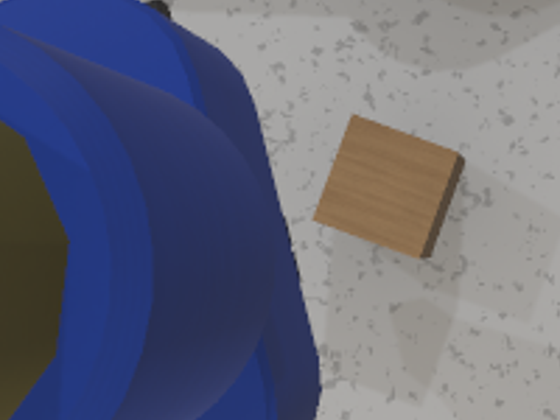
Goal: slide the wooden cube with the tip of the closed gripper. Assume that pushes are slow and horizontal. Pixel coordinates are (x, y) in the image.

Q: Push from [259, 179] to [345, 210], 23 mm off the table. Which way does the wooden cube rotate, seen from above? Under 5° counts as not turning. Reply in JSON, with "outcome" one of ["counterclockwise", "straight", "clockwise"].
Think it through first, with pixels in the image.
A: In the image, it goes mostly right.
The center of mass is at [393, 189]. Projected to the push's height, it's at [389, 187].
The push's line passes below the center of mass.
Pushing right, below the center of mass, turns it counterclockwise.
Answer: {"outcome": "counterclockwise"}
